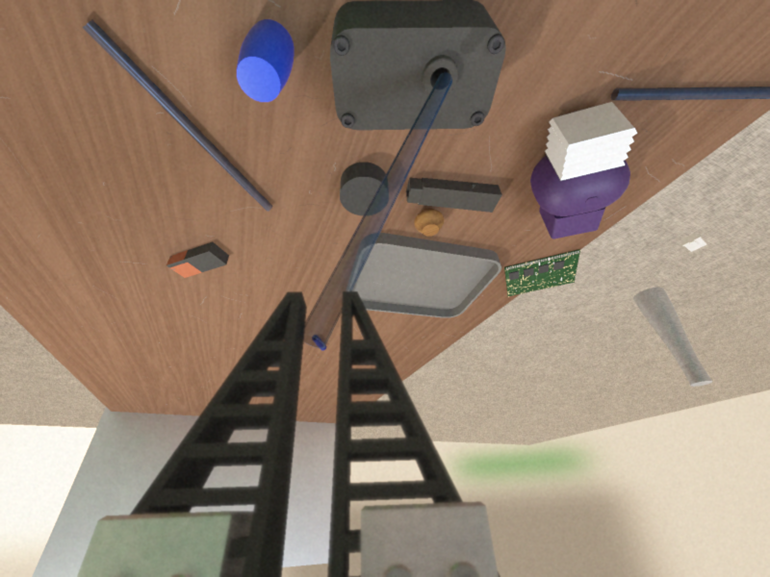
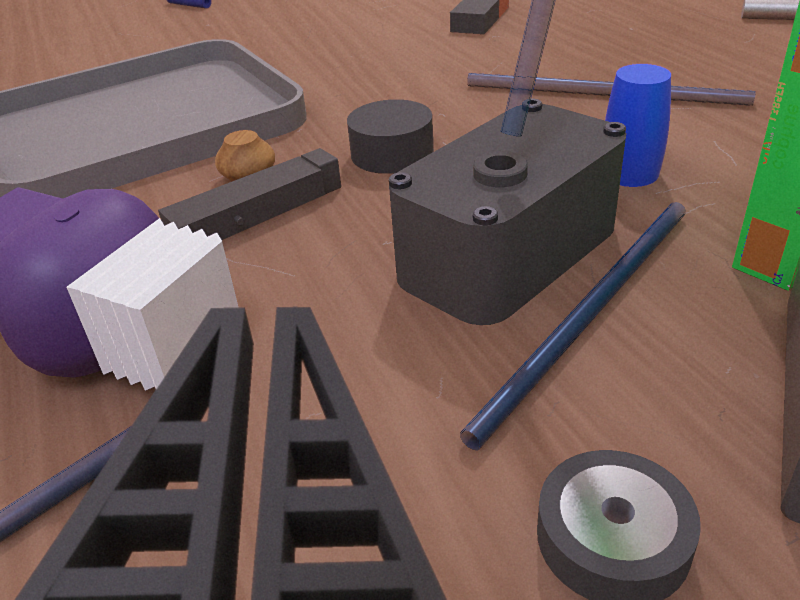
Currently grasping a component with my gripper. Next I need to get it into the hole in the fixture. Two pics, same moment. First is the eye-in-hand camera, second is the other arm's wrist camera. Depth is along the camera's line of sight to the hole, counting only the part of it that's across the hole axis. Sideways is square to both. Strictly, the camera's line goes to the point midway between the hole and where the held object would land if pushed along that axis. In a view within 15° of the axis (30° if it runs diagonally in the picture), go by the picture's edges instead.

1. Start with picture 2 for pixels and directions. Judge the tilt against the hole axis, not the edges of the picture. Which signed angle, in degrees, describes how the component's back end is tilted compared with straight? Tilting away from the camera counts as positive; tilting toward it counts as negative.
+17°
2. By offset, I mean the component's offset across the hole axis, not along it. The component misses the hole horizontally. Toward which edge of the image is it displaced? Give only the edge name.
right
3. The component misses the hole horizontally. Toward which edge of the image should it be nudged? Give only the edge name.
left
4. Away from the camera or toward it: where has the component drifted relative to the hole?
Toward it
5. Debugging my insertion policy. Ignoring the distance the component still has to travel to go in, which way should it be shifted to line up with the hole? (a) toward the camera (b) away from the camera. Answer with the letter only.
b
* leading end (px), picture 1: (445, 80)
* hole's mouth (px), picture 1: (440, 78)
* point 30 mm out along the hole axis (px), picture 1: (450, 114)
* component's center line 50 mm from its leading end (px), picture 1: (411, 146)
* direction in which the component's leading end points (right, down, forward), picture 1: [0.33, -0.78, 0.53]
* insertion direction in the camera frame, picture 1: [-0.03, -0.82, 0.56]
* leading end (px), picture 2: (511, 133)
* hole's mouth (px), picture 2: (500, 162)
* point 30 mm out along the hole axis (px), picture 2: (502, 61)
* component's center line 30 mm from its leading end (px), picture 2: (538, 21)
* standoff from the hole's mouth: 10.2 mm
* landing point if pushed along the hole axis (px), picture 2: (510, 166)
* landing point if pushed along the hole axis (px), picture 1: (441, 69)
